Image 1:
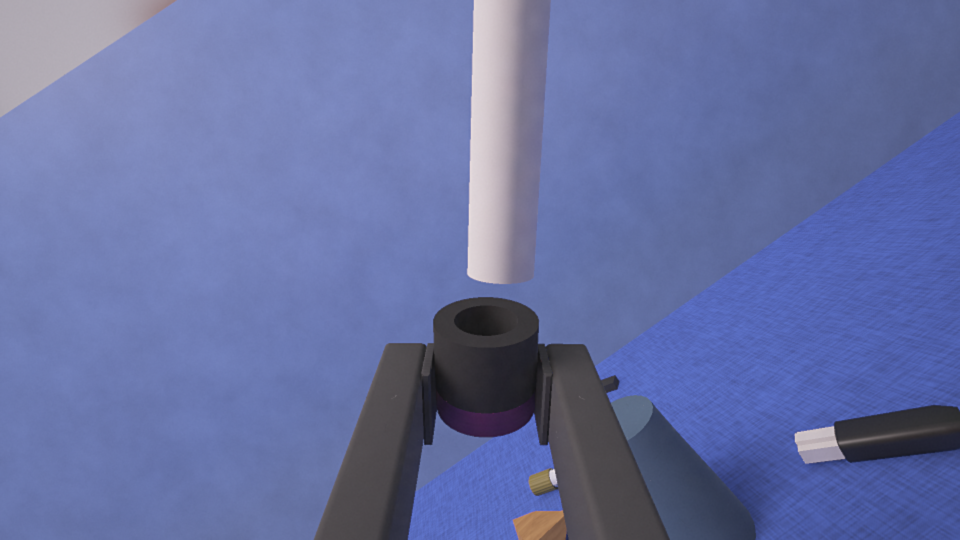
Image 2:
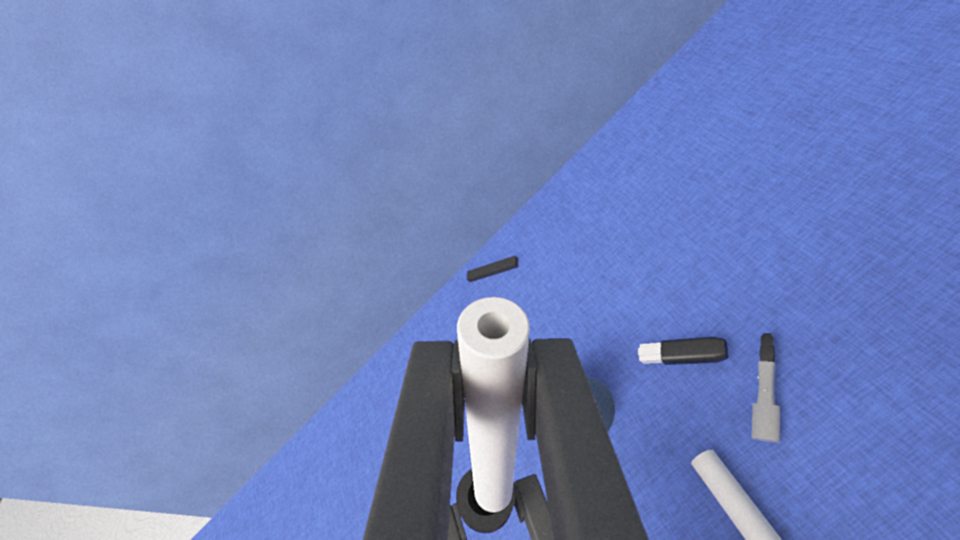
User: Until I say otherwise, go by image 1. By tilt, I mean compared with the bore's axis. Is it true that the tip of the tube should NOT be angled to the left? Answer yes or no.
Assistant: yes
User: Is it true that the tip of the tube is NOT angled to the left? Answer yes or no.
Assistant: no
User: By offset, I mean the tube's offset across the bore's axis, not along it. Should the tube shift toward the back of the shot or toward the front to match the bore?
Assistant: Toward the back
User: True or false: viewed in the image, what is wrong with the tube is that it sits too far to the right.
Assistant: True
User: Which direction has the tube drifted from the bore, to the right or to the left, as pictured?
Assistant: It has drifted to the right.
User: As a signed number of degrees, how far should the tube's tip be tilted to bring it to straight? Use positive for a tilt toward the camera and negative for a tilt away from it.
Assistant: -7°
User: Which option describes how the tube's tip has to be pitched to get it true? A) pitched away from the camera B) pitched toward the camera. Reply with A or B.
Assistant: A
